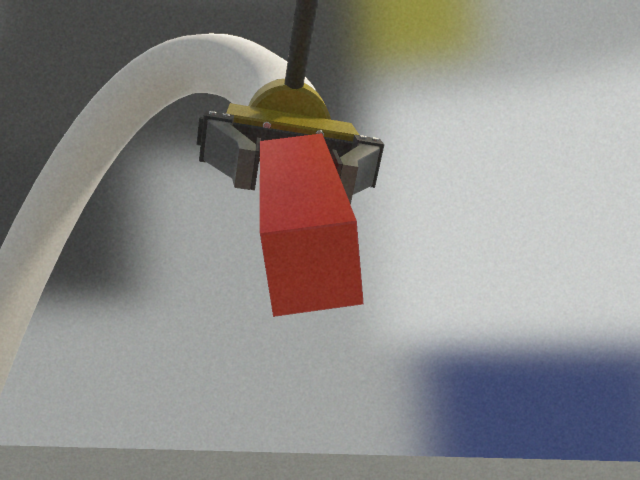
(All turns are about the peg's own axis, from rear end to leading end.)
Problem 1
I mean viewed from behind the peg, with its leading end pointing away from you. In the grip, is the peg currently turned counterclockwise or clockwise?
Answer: Clockwise
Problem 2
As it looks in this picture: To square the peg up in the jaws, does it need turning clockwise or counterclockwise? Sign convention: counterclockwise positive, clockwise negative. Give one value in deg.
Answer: -16
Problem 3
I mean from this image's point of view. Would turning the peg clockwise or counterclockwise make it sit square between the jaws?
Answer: Clockwise
